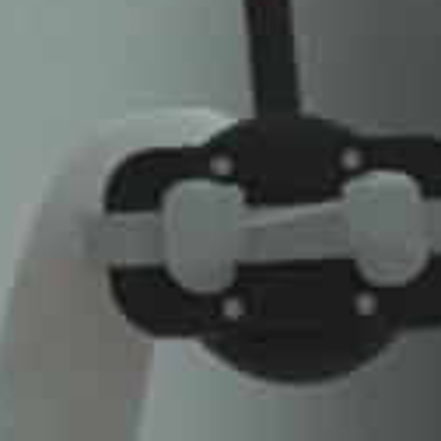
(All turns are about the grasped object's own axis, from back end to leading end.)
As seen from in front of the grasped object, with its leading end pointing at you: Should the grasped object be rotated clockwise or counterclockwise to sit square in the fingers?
clockwise

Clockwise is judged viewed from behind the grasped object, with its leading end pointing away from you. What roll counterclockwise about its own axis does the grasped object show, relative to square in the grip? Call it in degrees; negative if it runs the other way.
-8.4
